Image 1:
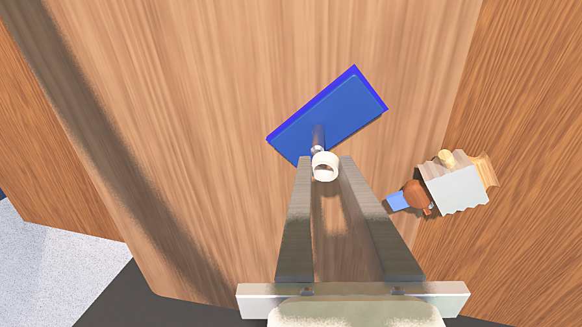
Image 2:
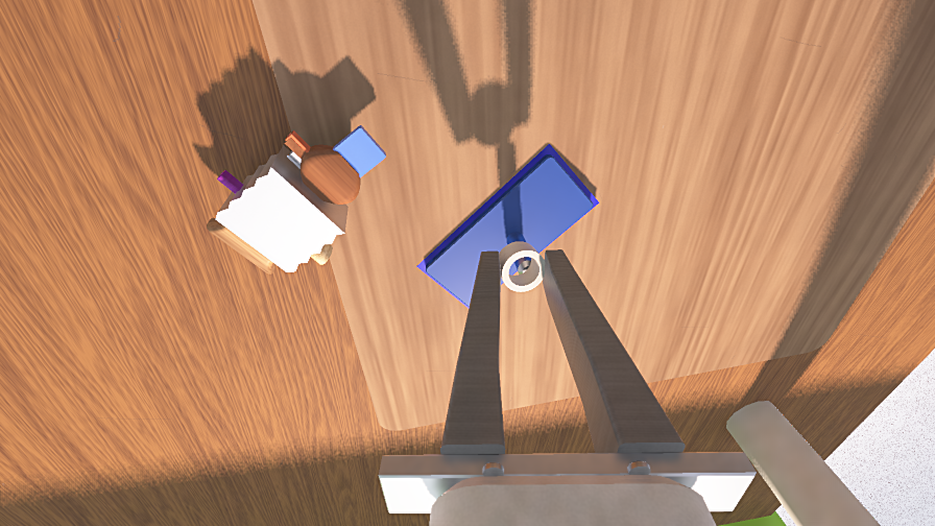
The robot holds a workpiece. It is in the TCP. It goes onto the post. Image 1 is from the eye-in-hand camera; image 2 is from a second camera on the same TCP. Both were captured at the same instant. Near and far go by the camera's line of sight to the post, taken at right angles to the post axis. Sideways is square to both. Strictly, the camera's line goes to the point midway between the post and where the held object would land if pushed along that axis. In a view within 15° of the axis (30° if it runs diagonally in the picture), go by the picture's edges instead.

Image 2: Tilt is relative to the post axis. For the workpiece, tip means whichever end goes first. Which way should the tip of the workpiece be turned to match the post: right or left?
Right
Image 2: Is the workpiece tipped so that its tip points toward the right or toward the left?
Its tip points toward the left.
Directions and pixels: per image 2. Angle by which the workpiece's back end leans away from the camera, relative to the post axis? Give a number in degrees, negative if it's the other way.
-2
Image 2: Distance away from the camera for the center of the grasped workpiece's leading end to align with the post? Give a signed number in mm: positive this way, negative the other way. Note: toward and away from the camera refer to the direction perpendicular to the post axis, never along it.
9
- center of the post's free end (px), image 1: [317, 152]
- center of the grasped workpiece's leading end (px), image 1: [325, 161]
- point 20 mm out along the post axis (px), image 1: [316, 169]
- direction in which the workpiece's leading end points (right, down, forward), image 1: [0.21, -0.65, 0.73]
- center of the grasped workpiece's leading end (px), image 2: [516, 261]
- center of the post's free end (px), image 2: [528, 271]
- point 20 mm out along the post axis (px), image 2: [538, 294]
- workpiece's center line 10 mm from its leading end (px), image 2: [523, 270]
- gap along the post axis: 2 mm
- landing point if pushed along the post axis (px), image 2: [515, 259]
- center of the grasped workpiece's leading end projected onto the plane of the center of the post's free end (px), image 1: [325, 160]
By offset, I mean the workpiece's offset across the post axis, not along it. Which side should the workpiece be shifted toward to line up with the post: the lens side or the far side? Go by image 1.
the lens side
